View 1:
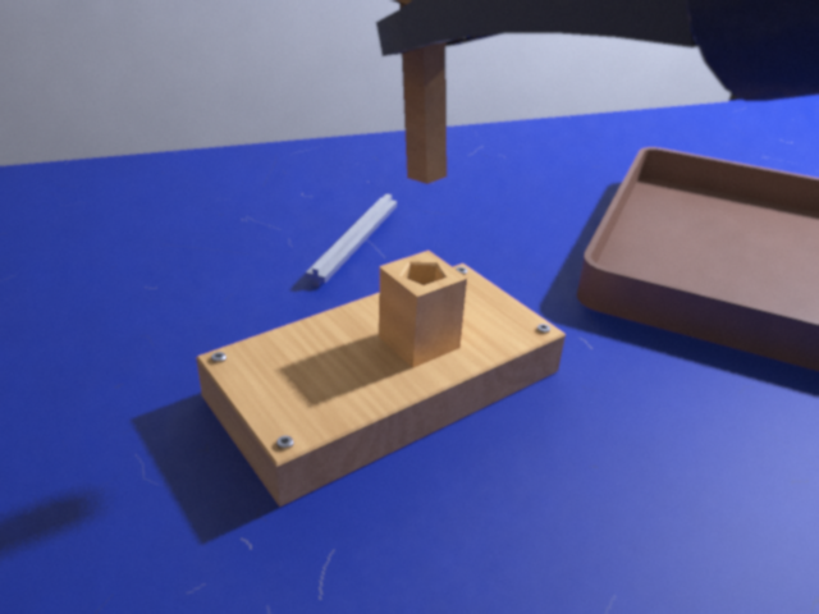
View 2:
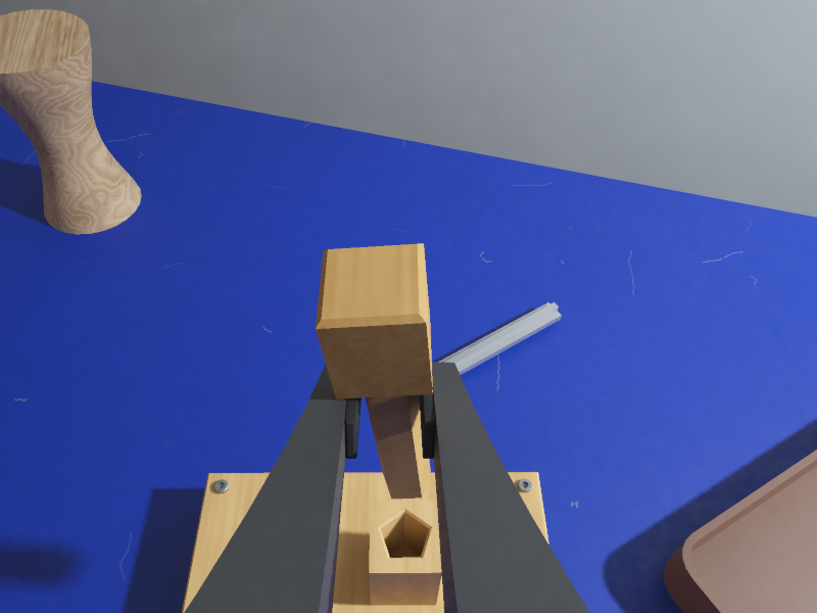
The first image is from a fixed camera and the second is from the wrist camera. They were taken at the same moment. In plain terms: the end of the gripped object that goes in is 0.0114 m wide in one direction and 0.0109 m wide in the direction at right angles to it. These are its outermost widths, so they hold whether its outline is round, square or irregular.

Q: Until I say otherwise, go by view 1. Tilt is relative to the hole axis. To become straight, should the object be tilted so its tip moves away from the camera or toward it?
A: It should be tilted so its tip moves toward the camera.
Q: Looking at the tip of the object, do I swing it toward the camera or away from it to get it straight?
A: Toward
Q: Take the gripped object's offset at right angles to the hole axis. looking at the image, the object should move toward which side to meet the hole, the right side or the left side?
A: the right side
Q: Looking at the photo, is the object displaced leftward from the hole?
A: Yes
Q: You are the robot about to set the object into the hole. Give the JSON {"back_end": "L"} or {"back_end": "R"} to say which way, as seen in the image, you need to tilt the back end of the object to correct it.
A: {"back_end": "R"}
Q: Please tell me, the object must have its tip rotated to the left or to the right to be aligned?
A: To the left.
